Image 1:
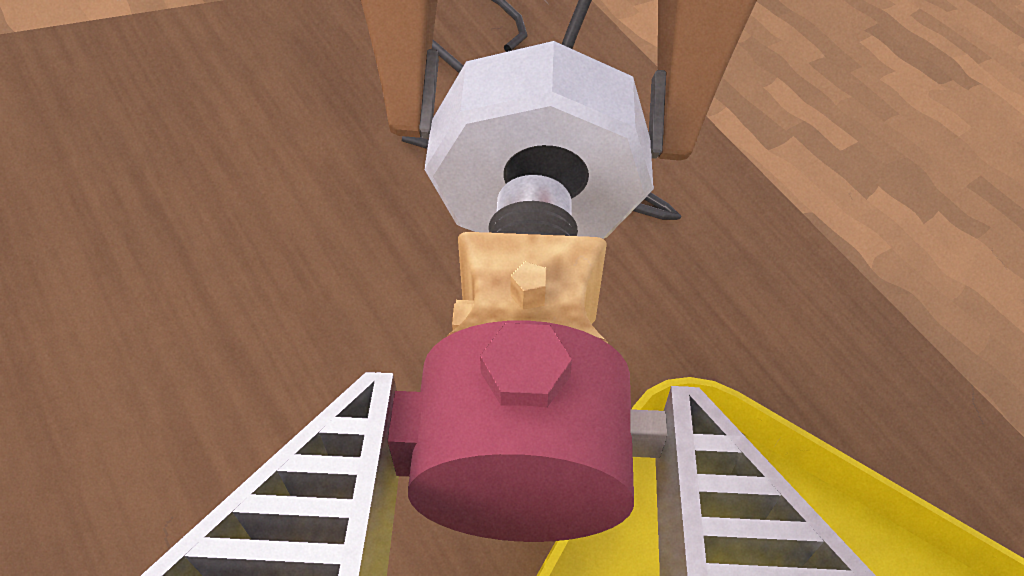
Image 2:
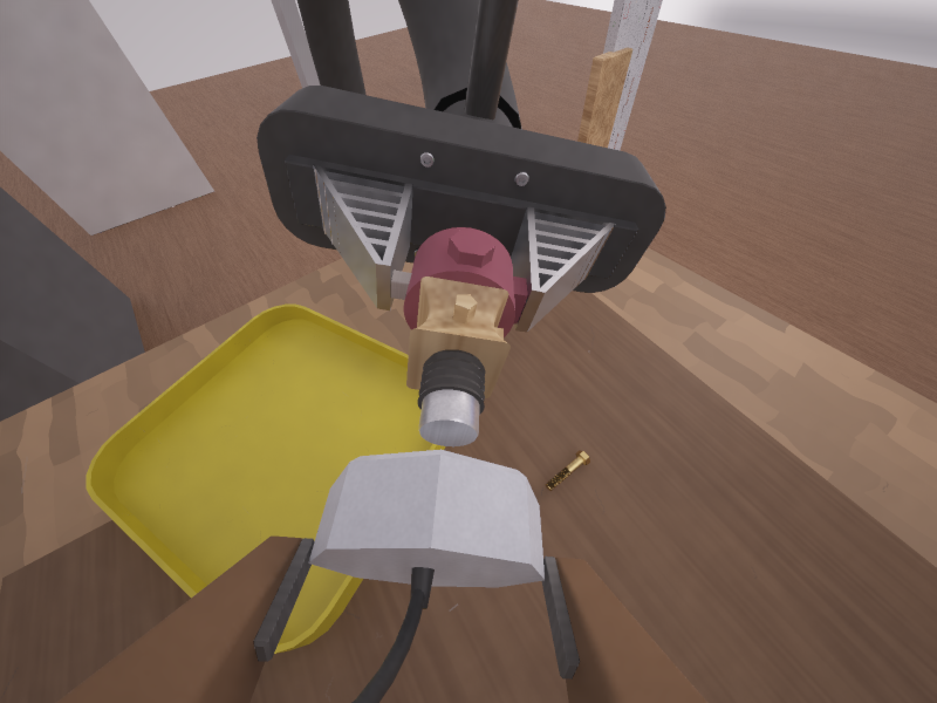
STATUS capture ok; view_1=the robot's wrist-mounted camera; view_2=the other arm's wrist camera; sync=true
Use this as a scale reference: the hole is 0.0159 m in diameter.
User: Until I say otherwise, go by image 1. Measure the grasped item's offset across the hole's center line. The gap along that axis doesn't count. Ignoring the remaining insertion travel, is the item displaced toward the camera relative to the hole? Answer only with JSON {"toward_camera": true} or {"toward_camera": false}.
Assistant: {"toward_camera": true}
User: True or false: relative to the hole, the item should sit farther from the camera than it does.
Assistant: True
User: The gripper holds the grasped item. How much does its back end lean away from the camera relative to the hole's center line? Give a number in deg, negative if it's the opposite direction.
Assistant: 0.0
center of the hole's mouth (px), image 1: (546,175)
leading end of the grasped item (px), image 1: (534,199)
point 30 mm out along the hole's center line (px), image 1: (541,299)
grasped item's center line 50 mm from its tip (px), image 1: (523,442)
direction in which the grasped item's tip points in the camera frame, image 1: [0.05, -0.81, 0.59]
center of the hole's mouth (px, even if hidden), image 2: (432,484)
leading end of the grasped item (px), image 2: (448,434)
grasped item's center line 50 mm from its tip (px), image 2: (461,290)
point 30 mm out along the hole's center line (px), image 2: (445,373)
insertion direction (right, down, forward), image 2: [-0.05, 0.77, -0.64]
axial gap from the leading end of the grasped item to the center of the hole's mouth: 10.1 mm
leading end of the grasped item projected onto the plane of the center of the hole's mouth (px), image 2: (444,478)
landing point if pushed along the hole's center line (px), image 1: (536,160)
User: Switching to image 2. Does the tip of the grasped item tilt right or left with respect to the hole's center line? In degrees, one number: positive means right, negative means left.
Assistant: 0.0
